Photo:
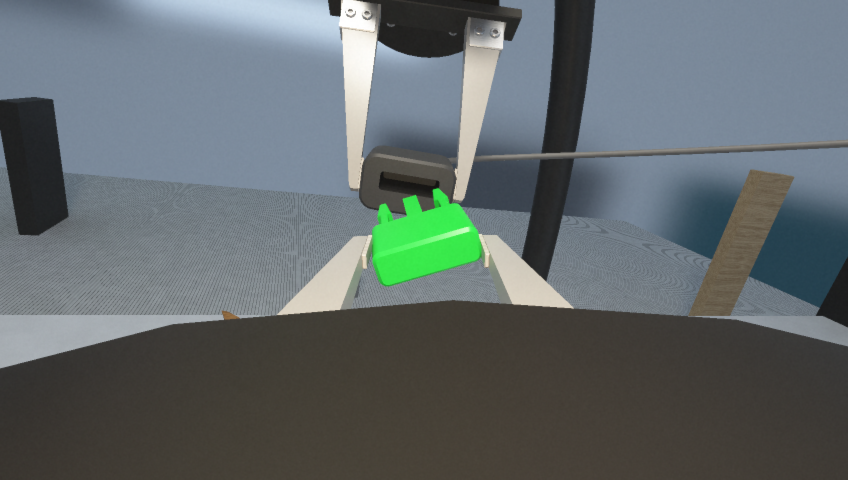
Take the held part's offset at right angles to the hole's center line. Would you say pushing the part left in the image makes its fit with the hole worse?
No
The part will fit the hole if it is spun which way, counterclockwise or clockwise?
clockwise
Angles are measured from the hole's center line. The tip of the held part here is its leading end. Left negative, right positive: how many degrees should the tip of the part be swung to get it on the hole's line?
7°
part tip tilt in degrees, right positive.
-7
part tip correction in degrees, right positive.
7
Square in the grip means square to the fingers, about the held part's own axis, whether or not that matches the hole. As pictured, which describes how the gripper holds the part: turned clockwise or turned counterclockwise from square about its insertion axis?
It's held turned counterclockwise from square.
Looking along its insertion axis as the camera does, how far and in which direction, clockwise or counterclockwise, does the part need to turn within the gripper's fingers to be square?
It needs to turn 14° clockwise in the fingers.
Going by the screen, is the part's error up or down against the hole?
The error is down on the screen.
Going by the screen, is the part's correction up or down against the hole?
The correction is up on the screen.
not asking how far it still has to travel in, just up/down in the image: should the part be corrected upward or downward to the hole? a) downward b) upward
b
